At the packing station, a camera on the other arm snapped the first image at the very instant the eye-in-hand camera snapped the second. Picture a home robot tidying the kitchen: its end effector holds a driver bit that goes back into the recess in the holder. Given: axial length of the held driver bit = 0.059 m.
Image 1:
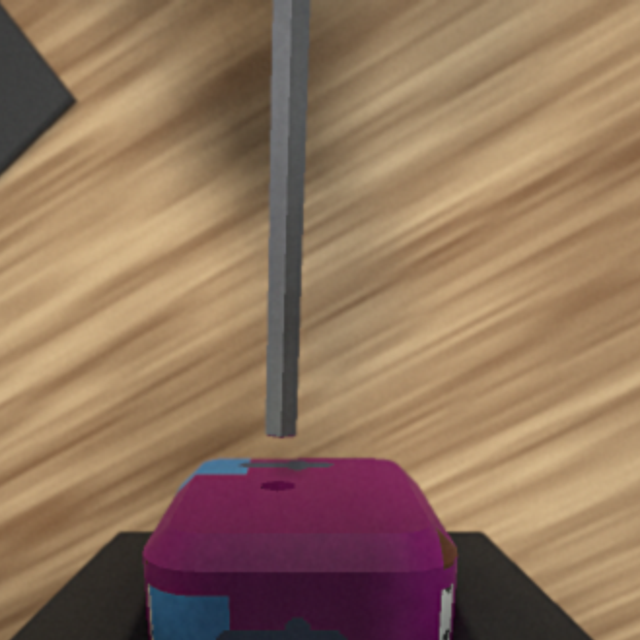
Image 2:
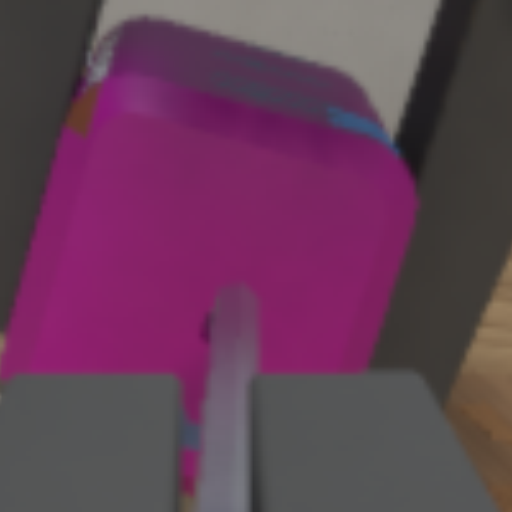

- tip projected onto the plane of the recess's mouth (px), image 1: (281, 497)

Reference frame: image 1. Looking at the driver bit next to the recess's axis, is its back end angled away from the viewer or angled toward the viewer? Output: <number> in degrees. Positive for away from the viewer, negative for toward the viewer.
-1
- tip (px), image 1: (281, 434)
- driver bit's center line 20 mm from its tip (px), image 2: (230, 397)
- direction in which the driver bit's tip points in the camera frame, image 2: [0.05, -0.24, 0.97]
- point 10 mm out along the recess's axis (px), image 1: (276, 378)

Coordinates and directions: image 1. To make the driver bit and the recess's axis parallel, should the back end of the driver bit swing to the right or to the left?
left

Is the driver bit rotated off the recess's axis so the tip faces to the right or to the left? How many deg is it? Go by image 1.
left, 2°
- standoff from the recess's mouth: 5.6 mm
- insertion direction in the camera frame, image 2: [0.02, -0.25, 0.97]

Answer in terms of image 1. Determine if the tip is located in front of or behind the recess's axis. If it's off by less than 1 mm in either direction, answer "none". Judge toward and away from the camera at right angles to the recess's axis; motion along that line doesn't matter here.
in front

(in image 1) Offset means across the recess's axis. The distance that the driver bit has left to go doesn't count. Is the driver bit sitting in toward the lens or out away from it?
in
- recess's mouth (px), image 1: (278, 485)
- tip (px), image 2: (235, 303)
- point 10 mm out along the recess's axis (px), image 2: (226, 376)
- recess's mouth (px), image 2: (225, 331)
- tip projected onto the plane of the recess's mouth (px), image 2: (234, 281)
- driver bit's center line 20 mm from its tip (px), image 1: (287, 182)
